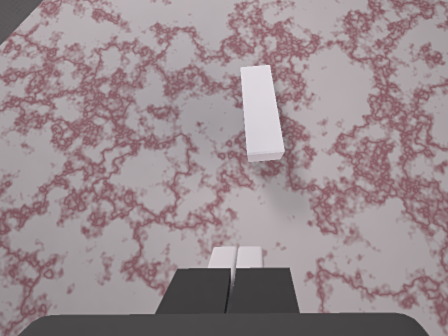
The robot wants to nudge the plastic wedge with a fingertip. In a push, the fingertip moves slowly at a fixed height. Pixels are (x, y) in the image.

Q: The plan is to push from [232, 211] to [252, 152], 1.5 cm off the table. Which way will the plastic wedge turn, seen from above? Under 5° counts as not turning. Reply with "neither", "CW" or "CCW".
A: neither
